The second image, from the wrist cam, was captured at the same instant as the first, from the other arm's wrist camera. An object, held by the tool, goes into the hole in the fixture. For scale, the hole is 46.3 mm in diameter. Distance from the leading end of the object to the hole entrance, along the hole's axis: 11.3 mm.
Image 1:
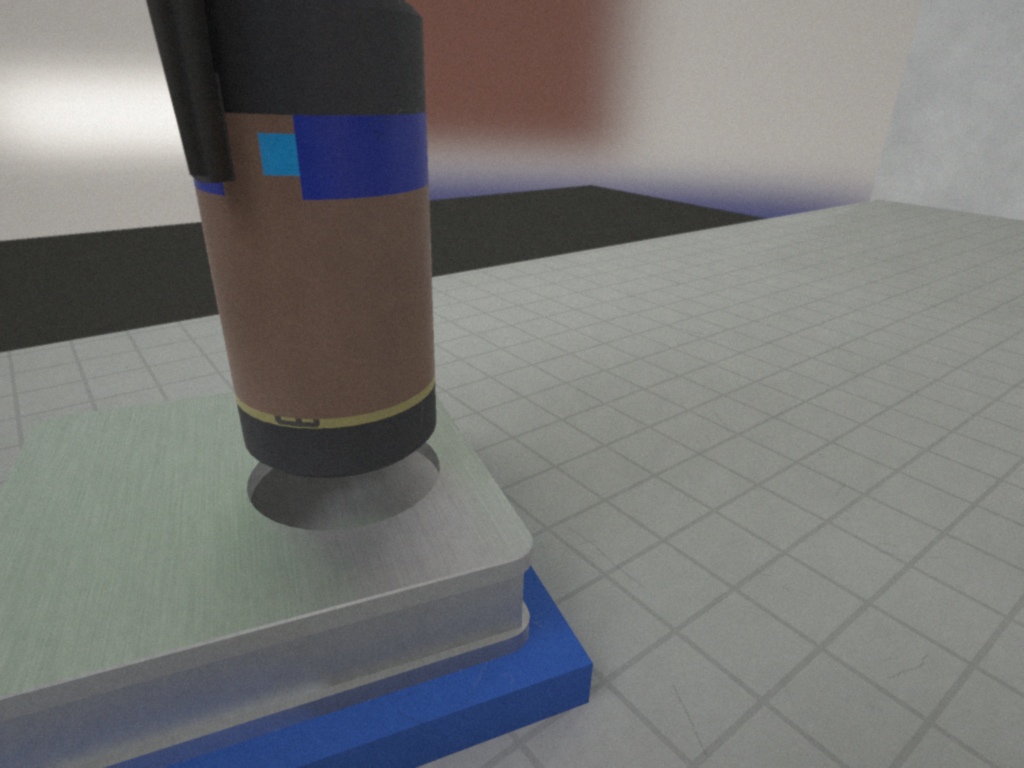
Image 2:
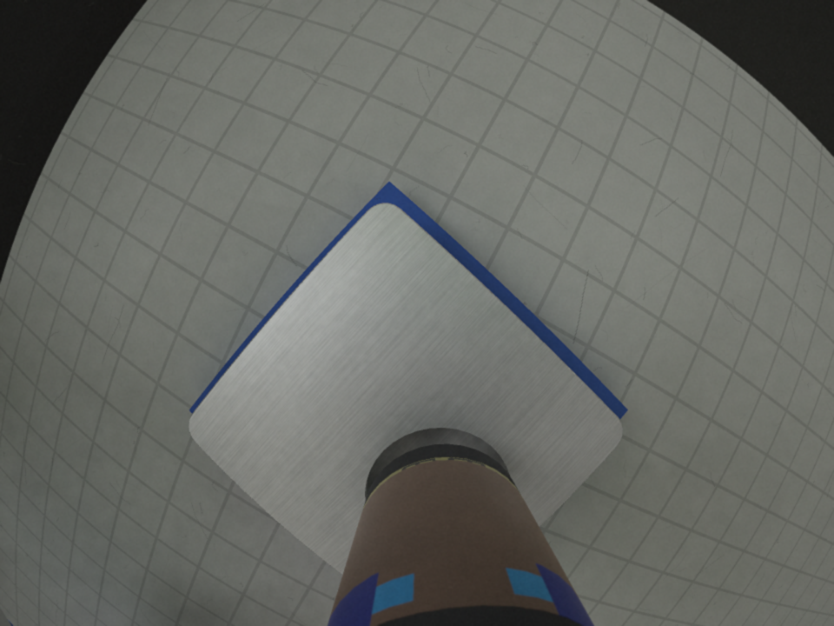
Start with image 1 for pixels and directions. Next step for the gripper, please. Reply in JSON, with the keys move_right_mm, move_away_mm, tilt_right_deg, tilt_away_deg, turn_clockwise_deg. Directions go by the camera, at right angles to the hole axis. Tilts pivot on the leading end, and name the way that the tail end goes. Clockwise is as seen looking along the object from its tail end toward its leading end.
{"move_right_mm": -0.5, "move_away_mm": -0.3, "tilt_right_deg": 0, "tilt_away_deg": 0, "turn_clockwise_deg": 0}
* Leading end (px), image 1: (344, 430)
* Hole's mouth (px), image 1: (346, 470)
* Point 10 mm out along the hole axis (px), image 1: (342, 436)
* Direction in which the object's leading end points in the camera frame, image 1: [-0.03, 0.90, 0.44]
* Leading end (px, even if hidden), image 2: (442, 513)
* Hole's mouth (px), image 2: (438, 497)
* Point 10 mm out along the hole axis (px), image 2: (440, 511)
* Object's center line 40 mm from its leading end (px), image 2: (451, 596)
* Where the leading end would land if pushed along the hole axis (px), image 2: (440, 498)
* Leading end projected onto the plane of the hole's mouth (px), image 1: (348, 469)

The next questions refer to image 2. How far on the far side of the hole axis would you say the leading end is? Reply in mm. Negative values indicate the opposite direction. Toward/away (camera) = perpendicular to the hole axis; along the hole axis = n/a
0.2
